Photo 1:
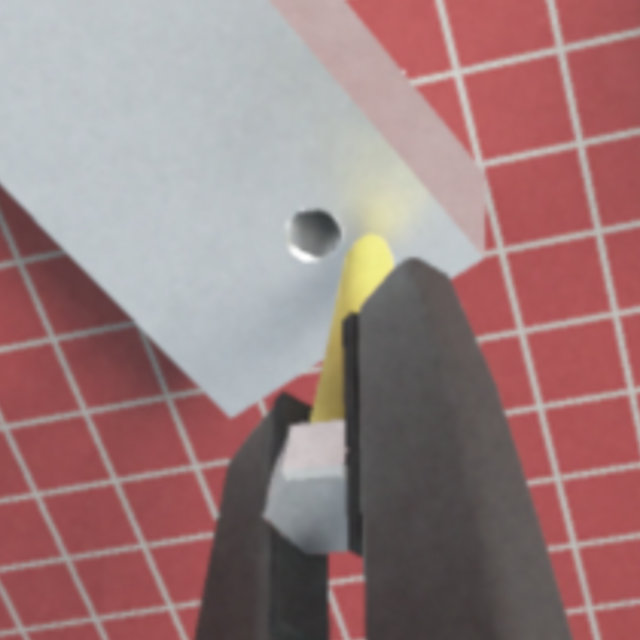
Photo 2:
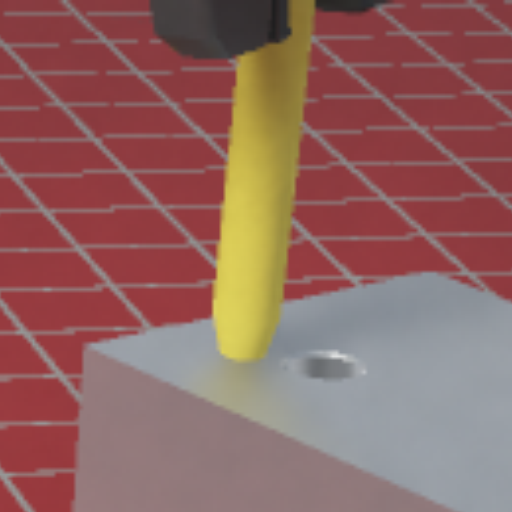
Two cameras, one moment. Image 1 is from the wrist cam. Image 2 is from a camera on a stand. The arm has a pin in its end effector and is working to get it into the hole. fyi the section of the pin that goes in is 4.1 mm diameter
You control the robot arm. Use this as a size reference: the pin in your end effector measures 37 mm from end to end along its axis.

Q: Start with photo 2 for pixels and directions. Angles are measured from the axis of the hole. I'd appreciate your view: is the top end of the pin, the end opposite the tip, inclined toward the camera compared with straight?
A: Yes
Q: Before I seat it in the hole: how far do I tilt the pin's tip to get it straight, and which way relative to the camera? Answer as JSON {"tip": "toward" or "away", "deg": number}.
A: {"tip": "toward", "deg": 2.0}
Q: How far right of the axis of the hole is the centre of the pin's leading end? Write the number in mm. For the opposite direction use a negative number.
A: -4.9
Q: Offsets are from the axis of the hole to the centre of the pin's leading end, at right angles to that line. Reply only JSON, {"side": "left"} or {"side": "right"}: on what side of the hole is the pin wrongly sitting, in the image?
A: {"side": "left"}
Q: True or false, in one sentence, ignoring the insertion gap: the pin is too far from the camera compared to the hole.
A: True, it is too far from the camera.
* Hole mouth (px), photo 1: (314, 234)
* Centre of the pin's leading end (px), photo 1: (371, 249)
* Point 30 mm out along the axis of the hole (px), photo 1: (274, 447)
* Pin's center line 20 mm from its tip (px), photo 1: (347, 376)
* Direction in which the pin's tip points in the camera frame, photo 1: [0.11, -0.59, 0.80]
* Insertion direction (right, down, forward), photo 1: [0.10, -0.62, 0.78]
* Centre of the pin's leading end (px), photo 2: (242, 352)
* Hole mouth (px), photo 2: (324, 365)
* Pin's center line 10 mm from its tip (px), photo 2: (259, 191)
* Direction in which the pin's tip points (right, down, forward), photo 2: [-0.06, 0.86, 0.51]
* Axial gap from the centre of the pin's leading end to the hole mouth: 0.2 mm
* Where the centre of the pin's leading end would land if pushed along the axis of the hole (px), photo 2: (242, 355)
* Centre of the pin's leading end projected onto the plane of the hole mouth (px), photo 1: (371, 248)
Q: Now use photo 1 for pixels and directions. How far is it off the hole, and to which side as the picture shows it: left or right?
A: 5.0 mm to the right
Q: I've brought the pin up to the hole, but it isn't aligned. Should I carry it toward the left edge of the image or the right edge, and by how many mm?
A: The left edge, 5.0 mm
